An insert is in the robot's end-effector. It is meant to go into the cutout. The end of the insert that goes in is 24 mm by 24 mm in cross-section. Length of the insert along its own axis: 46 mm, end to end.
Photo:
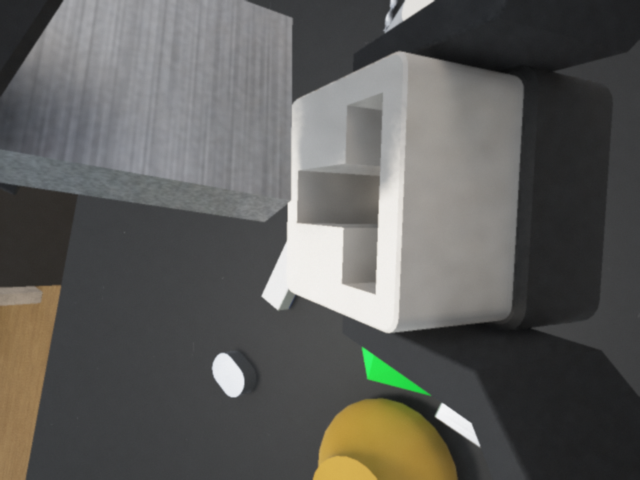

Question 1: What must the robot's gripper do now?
Swing the insert's rear end 7° toward the bottom of the picture, pivoting on its tip. Twist it 19° clockwise, as seen from its rear end. Shift the insert 6 mm toward the bottom of the picture and 2 mm nearer to the camera. Then guide it straight in.
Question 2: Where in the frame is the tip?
(255, 147)
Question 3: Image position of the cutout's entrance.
(331, 196)
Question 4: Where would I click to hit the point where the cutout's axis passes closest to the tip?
(257, 193)
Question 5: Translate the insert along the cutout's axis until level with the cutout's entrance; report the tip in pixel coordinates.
(328, 154)
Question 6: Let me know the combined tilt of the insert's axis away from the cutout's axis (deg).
7
